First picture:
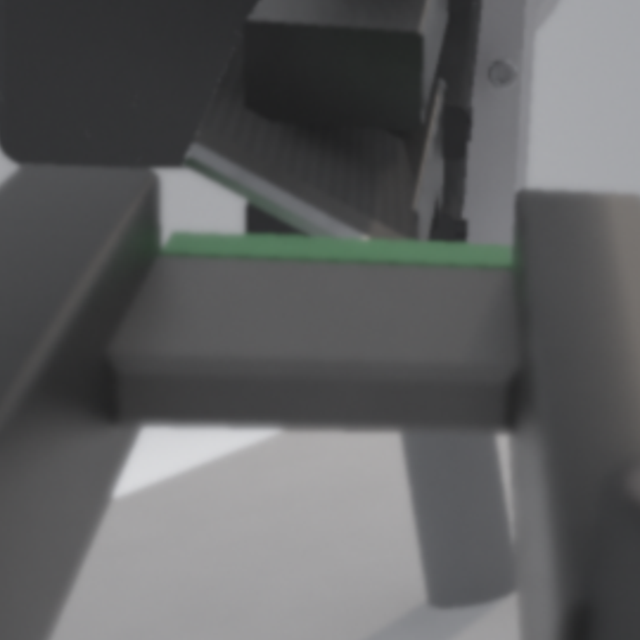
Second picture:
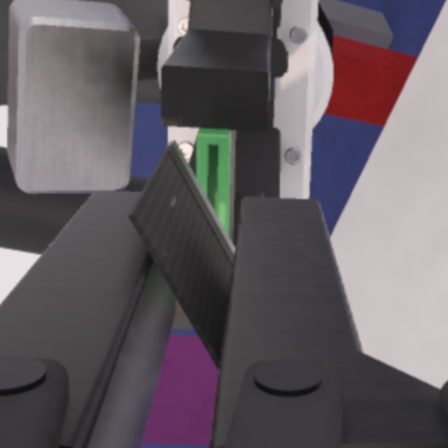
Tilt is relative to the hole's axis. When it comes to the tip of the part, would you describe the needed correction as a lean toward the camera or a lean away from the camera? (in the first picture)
Away

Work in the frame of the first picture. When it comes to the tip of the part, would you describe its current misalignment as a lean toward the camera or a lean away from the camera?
Toward

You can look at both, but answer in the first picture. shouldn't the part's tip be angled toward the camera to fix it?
no

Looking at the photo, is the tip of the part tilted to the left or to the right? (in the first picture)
To the right.

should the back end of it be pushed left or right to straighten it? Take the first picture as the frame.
right

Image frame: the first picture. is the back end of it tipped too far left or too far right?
left

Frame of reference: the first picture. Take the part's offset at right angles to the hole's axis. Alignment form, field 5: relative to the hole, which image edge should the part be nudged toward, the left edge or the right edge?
Right edge

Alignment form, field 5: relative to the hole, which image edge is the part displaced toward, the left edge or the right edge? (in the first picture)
Left edge
